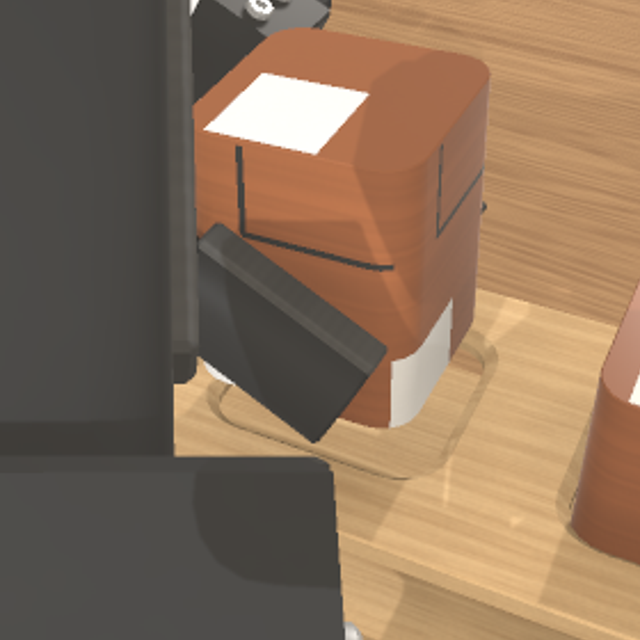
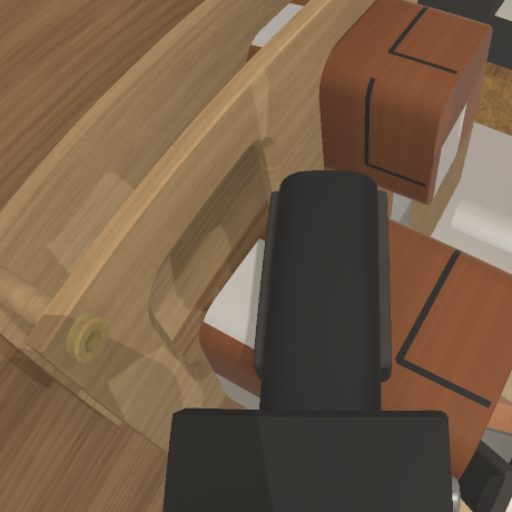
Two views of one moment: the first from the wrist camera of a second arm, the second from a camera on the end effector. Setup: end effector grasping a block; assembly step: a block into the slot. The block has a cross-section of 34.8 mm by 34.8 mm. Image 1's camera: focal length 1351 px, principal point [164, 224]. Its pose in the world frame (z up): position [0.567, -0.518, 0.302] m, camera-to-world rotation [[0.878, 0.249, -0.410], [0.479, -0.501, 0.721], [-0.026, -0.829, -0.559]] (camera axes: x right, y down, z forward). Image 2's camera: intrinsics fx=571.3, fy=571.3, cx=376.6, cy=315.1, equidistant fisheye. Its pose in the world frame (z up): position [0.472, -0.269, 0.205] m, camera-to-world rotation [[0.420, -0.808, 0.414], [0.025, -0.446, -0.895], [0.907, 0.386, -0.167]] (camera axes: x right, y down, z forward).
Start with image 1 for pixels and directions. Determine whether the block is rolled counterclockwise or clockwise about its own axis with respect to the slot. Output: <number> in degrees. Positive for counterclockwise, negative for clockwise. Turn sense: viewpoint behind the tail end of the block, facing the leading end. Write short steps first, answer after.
Across its leading end, its midline runs from [241, 309] to [446, 368]
Matched to the slot, that would run from [240, 311] to [447, 366]
So it's rolled about 1° clockwise
=> -1
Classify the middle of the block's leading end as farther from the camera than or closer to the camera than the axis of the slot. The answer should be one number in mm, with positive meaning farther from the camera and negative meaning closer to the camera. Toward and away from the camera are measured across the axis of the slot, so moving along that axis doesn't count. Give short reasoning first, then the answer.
Image 1: leading end at [340, 337], slot at [354, 373]
Image 2: leading end at [267, 296], slot at [231, 265]
Let g be the gap along the axis, d the offset away from image 1's camera, and s the offset to the right in image 1
s ≈ -2.5 mm
In image 1 it looks 5.5 mm out along the axis: 0.76 g + 0.64 d = 5.5
In image 2 it looks 8.3 mm out along the axis: 0.91 g - 0.42 d + 0.03 s = 8.3
Solving: g = 8.5 mm, d = -1.5 mm
=> -1.5
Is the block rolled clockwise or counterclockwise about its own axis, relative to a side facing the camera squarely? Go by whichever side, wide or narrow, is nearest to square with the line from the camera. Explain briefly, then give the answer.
Across its leading end, its midline runs from [241, 309] to [446, 368]
Square to the camera, that would run from [229, 336] to [453, 339]
So it's rolled about 24° clockwise
=> clockwise
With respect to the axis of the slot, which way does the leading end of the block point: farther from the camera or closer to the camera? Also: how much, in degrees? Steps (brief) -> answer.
Leading end at [340, 337]
30 mm back along its center line: [340, 175]
If it were straight, that would be at [350, 175]
The difference has a component of 0.1 px closer to the camera
At about 3.65 px/mm, that's 0.1 / 3.65 = 0.0 mm
Its tail end leans asin(0.0 / 30) = 0° that way
=> 0°
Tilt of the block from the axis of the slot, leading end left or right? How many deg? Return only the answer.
right, 3°
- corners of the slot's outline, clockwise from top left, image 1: [297, 284], [496, 342], [422, 481], [204, 406]
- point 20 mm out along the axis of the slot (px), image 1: [361, 273]
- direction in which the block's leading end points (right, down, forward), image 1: [0.07, 0.83, 0.55]
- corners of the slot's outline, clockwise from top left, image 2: [267, 132], [288, 245], [204, 380], [146, 296]
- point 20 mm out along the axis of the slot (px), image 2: [326, 306]
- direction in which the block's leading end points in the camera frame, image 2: [-0.89, -0.43, 0.17]
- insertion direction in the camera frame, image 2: [-0.91, -0.39, 0.17]
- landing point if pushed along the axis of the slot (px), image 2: [228, 279]
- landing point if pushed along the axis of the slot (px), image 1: [337, 379]
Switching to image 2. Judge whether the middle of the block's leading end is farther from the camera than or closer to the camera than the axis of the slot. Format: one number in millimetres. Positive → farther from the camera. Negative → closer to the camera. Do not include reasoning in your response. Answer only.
+1.5
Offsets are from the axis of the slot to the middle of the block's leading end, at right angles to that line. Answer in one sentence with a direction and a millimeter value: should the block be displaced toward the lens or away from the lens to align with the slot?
It should be displaced 1.5 mm toward the lens.
